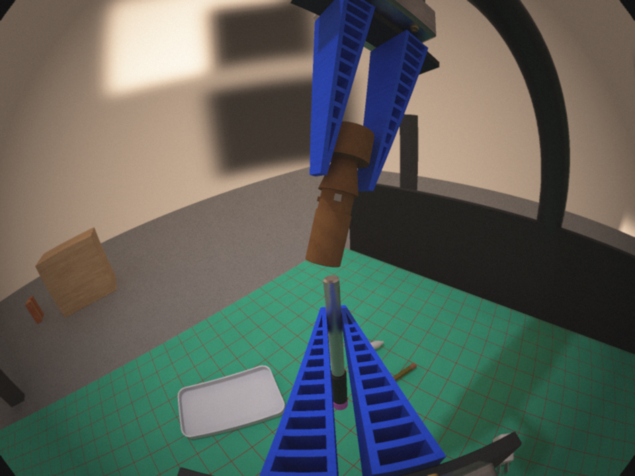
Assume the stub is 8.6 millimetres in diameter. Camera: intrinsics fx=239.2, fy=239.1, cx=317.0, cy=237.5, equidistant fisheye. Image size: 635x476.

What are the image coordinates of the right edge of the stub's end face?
(337, 277)

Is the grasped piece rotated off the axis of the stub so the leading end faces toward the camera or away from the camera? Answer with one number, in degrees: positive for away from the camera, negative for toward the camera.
-12

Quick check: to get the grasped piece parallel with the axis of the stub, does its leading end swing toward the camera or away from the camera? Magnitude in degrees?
away, 12°

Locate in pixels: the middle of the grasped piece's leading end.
(322, 262)

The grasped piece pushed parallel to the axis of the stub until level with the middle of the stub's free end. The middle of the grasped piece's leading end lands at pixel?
(324, 283)

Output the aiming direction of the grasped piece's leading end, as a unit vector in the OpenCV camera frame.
[-0.21, 0.97, 0.07]

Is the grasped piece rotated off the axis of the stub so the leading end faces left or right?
left

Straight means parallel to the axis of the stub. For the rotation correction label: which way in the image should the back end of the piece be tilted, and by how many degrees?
Left, 18°

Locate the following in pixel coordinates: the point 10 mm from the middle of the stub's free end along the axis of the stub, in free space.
(329, 259)

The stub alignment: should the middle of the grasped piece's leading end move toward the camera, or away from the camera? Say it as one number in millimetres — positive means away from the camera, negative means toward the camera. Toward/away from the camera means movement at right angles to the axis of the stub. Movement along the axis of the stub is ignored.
6.0

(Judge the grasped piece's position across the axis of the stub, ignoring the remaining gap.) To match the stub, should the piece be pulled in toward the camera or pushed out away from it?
Pushed out

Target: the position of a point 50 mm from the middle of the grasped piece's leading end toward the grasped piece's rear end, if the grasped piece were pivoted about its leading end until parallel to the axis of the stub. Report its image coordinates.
(312, 155)

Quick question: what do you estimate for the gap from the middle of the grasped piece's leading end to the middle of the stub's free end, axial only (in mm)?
11.2 mm

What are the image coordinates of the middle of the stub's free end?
(331, 277)
